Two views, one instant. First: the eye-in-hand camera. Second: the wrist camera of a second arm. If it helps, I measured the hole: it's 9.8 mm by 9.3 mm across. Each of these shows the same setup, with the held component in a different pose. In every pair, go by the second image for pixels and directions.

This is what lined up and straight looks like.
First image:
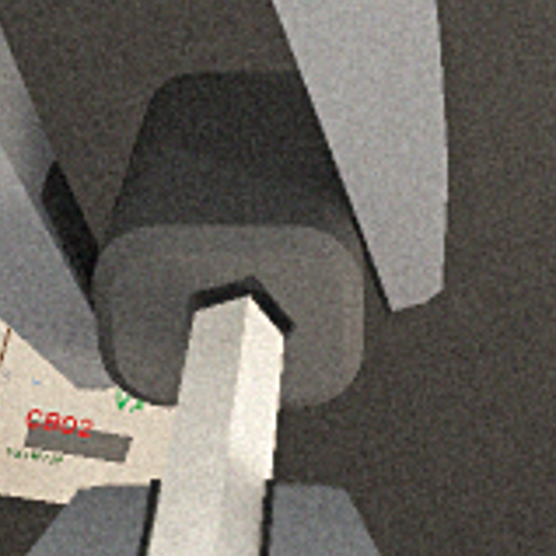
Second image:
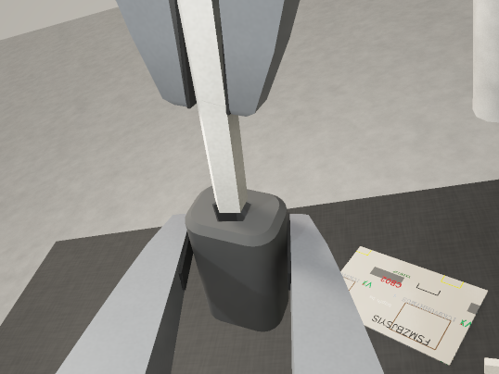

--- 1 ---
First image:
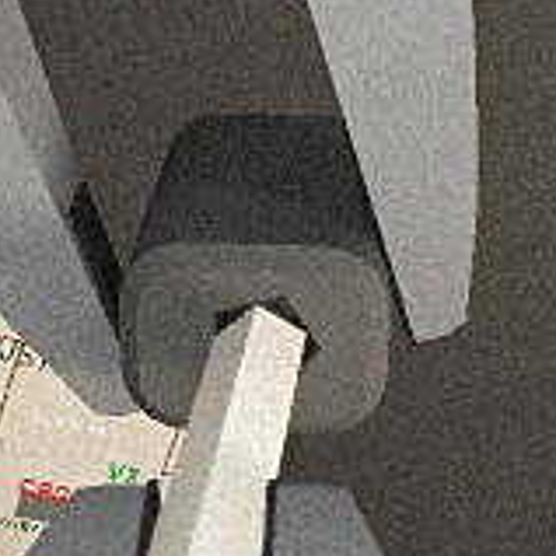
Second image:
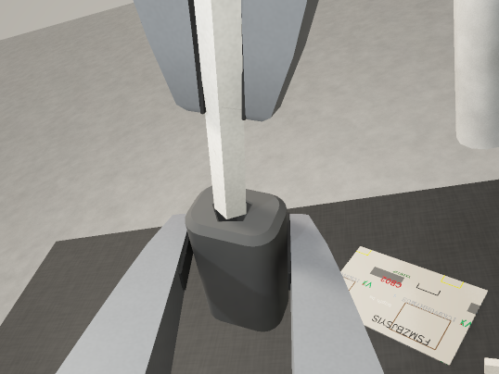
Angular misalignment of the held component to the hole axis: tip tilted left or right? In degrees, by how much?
Left, 3.9°
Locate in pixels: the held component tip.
[231, 207]
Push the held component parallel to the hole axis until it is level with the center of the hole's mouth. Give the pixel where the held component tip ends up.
[232, 208]

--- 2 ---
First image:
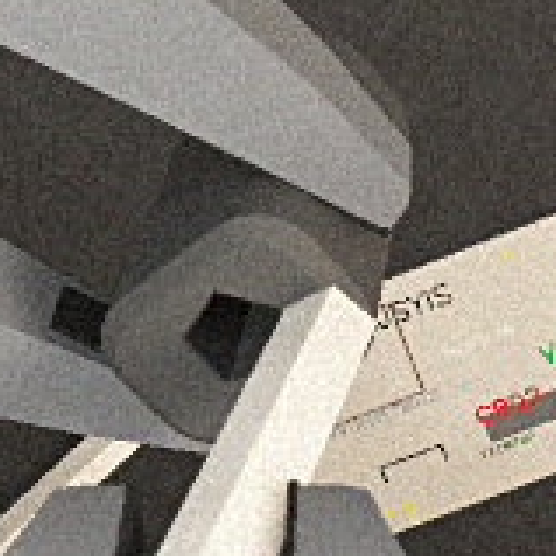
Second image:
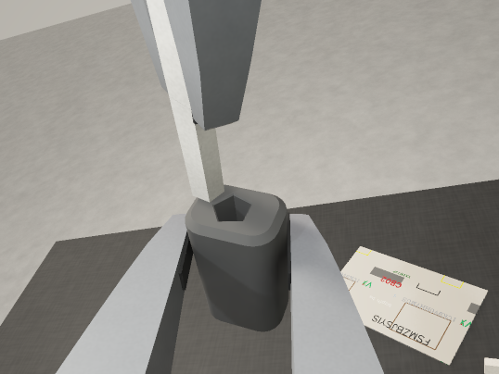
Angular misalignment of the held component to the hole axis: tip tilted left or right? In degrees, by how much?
Left, 0.7°
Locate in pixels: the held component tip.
[208, 189]
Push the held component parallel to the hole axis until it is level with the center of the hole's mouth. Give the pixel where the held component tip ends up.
[208, 192]

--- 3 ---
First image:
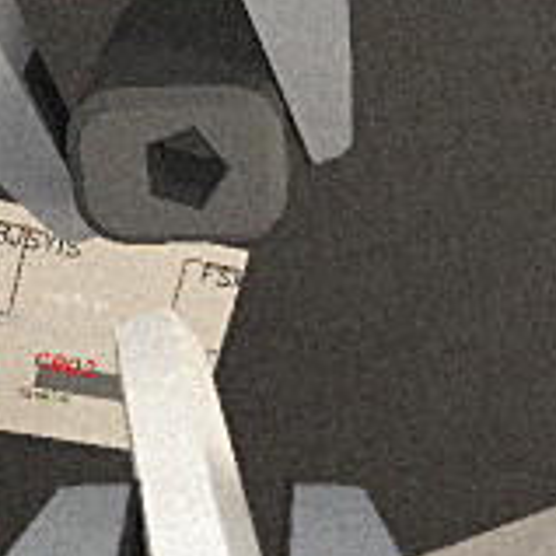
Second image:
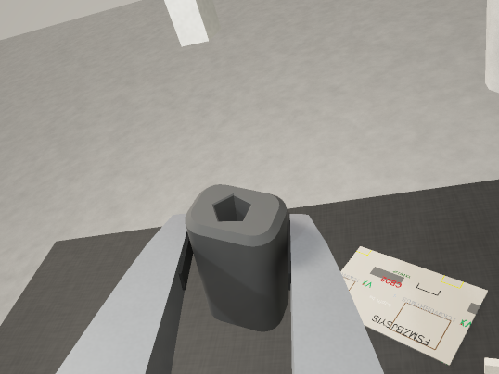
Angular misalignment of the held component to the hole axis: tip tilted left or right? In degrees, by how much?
Right, 10.0°
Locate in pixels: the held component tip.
[198, 36]
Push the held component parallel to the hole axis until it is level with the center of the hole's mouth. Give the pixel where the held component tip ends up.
[226, 205]
